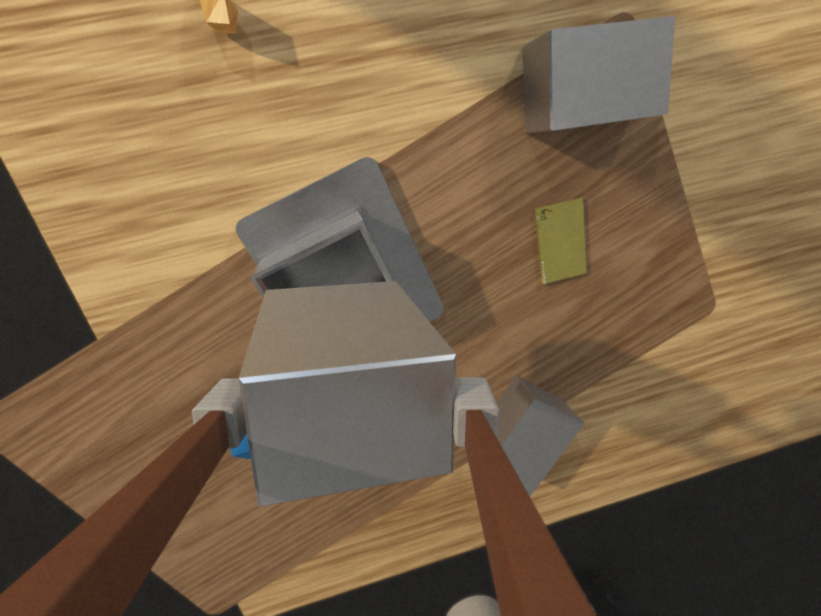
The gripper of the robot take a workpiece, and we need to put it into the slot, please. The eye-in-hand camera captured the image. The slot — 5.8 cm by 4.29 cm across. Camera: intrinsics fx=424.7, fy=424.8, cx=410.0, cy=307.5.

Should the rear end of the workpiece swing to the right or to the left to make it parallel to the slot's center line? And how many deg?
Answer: 3° left

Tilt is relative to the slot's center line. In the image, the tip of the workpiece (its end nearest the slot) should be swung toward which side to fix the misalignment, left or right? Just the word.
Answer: right

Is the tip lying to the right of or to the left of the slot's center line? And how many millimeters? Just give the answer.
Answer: 2 mm right

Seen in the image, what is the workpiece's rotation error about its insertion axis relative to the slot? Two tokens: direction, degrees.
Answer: clockwise 25

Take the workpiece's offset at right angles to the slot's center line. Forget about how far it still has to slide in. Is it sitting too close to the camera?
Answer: Yes

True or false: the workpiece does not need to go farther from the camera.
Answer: False
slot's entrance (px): (330, 289)
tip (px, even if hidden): (335, 326)
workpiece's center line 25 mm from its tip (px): (340, 350)
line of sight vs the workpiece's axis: 20°
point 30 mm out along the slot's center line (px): (330, 307)
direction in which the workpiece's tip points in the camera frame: [-0.23, -0.30, 0.92]
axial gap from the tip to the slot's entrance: 60 mm
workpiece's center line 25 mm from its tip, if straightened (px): (336, 352)
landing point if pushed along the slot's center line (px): (333, 286)
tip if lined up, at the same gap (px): (331, 331)
